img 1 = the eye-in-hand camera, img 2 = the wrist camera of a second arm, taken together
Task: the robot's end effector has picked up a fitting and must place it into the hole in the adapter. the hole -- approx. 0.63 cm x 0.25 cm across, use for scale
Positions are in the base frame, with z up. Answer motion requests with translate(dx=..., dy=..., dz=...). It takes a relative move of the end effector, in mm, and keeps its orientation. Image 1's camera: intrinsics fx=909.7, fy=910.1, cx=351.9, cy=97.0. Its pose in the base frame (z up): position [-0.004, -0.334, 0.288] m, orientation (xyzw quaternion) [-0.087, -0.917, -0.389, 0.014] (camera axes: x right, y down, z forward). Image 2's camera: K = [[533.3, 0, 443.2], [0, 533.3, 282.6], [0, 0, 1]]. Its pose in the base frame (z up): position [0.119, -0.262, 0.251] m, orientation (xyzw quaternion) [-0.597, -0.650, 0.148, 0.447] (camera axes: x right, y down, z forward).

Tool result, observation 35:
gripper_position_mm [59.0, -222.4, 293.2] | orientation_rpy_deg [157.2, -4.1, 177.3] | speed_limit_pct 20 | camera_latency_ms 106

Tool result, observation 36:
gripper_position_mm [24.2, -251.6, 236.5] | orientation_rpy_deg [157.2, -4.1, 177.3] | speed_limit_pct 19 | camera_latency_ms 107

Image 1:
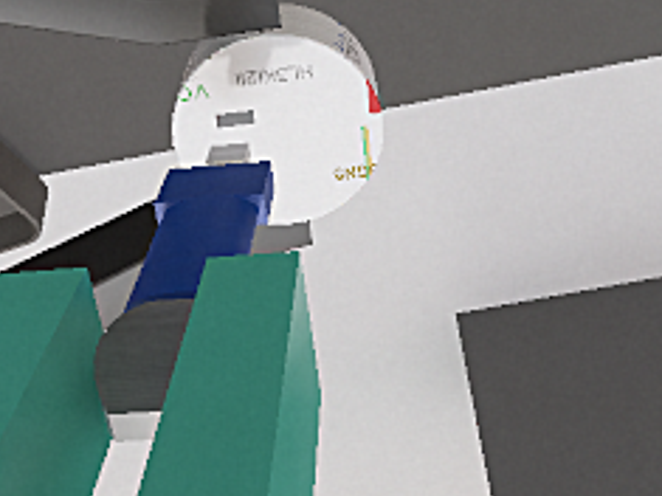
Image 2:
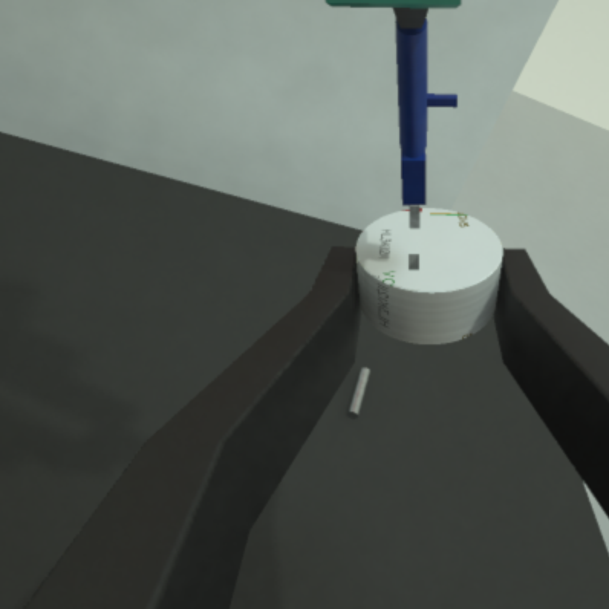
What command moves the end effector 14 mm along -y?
translate(dx=0.0, dy=-14.0, dz=0.0)
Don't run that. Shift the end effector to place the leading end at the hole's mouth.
translate(dx=0.3, dy=3.9, dz=-10.2)
